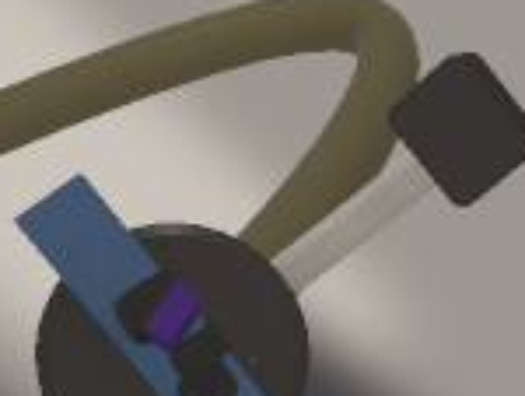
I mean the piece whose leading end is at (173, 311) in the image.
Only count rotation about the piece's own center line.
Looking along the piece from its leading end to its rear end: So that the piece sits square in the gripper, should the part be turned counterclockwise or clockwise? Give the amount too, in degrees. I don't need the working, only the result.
18 deg clockwise
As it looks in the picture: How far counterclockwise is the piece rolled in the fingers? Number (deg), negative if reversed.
+18
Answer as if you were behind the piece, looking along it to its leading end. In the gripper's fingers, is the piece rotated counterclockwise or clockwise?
clockwise
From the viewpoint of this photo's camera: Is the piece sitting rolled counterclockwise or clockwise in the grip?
counterclockwise
